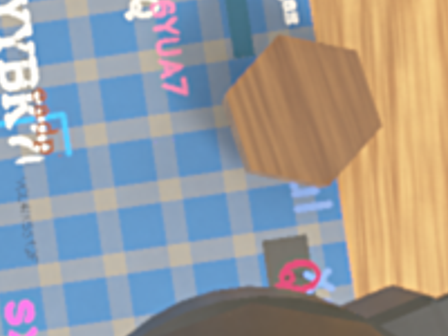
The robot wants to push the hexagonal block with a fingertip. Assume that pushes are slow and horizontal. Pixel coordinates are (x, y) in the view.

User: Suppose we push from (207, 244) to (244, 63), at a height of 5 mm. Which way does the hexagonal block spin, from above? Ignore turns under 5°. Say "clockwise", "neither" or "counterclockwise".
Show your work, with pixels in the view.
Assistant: In the view, it goes mostly up.
The center of mass is at (299, 113). Projected to the push's height, it's at (296, 116).
The push's line passes left of the center of mass.
Pushing up, left of the center of mass, turns it clockwise.
Answer: clockwise
